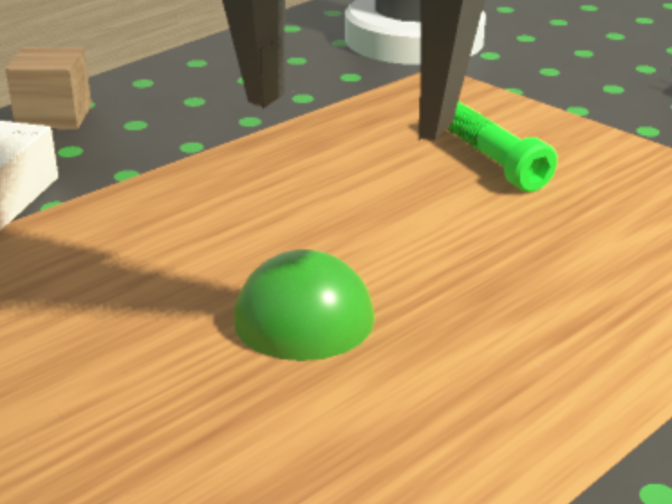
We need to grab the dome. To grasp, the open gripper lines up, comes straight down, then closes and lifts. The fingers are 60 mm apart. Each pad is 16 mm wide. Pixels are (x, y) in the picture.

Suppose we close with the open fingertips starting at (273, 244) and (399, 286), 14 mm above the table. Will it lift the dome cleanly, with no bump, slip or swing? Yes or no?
No
